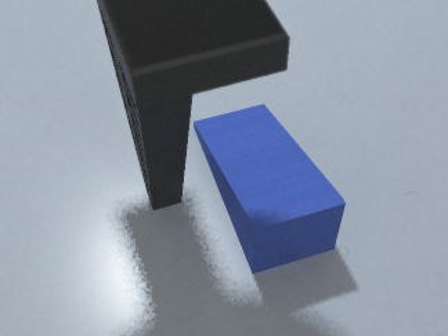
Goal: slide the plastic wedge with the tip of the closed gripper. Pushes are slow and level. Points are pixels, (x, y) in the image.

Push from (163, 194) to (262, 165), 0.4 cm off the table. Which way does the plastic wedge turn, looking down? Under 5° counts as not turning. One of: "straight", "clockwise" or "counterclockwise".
clockwise
